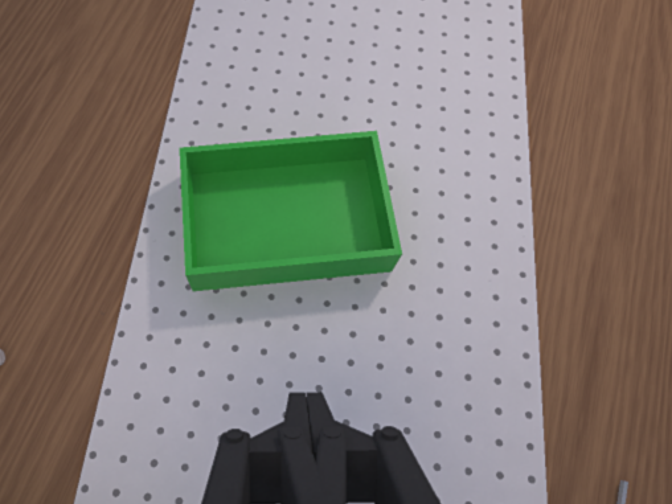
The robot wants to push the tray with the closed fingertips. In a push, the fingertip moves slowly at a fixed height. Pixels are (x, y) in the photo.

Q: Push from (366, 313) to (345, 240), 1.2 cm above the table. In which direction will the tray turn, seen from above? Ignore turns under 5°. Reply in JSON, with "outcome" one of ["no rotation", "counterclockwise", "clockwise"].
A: {"outcome": "counterclockwise"}
